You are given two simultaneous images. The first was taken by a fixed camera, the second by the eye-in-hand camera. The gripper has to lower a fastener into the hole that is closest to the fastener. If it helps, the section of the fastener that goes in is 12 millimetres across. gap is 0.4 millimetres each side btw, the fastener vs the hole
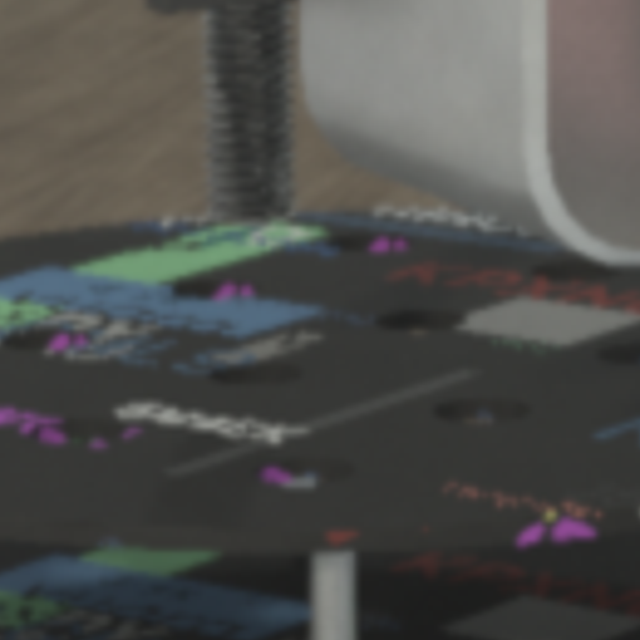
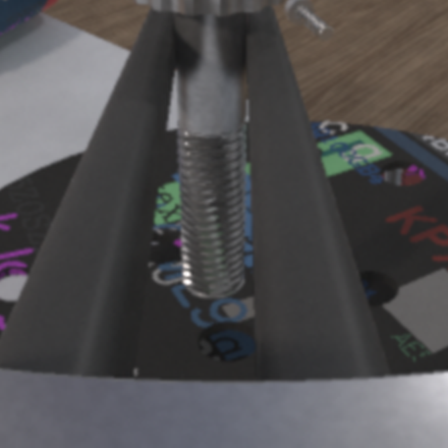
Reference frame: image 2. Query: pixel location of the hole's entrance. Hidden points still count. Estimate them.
[228, 340]

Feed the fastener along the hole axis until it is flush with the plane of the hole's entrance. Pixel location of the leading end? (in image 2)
[215, 358]

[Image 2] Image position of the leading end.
[213, 280]

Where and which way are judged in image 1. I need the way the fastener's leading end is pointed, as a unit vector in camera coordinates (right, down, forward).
[0.04, 0.96, 0.26]

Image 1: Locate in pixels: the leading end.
[251, 218]

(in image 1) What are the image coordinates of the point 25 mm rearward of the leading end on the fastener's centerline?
[247, 26]

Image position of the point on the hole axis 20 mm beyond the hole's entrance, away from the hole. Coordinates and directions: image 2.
[227, 271]

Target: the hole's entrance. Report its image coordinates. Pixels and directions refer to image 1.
[256, 373]

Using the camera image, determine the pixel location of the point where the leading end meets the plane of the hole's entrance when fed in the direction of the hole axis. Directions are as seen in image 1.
[255, 384]

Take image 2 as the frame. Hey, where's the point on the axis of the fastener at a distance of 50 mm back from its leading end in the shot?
[210, 47]

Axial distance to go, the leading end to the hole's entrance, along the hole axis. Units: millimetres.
22.2 mm

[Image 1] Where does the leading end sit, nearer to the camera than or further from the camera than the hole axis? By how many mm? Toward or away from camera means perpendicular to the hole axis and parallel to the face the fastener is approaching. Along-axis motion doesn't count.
nearer, 6.1 mm

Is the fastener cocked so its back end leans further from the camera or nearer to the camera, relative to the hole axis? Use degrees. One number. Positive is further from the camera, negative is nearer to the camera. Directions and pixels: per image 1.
0.0
